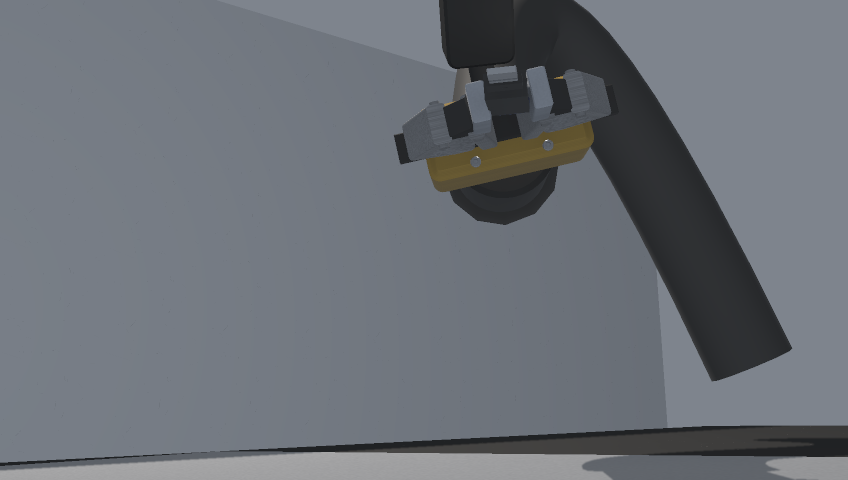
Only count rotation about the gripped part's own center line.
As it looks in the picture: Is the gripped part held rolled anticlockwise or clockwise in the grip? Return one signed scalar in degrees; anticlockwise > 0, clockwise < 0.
-9
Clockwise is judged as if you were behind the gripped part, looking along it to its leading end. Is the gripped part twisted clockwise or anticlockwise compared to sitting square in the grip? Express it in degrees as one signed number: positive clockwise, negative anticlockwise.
-9
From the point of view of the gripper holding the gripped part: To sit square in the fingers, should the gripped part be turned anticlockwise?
no
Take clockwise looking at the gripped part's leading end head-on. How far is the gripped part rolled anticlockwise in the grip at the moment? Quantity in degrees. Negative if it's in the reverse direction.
-9
